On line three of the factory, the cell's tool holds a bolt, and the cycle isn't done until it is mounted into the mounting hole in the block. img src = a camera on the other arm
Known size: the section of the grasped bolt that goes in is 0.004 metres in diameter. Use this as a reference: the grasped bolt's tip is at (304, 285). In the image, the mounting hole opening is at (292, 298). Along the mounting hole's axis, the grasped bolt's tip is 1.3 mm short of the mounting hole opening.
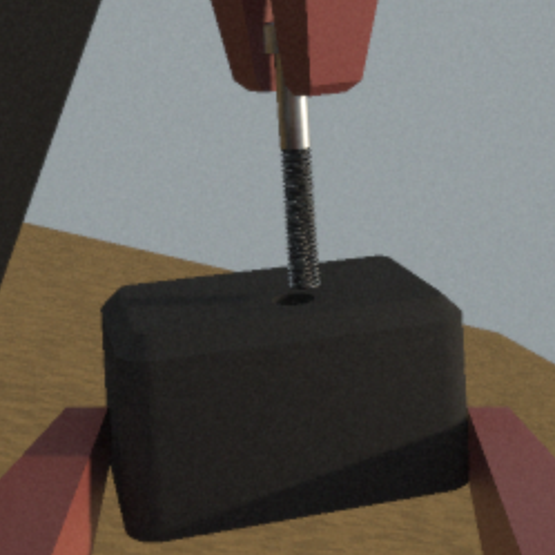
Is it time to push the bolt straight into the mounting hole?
No. Shift the bolt 1.5 mm to the left and 1.0 mm toward the viewer. Then slide it straight in.

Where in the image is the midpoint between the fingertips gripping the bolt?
(296, 91)

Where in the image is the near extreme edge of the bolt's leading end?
(304, 289)

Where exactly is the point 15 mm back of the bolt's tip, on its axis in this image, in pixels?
(296, 164)

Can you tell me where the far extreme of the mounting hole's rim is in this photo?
(292, 293)

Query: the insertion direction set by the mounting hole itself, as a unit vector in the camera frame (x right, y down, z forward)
[0.05, 1.00, 0.03]

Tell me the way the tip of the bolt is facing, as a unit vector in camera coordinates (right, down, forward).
[0.07, 1.00, 0.02]

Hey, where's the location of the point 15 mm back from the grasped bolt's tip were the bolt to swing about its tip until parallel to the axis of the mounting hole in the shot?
(298, 165)

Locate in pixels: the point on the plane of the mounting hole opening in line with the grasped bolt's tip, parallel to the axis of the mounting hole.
(305, 295)

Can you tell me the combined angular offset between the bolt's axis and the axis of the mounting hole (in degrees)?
1°
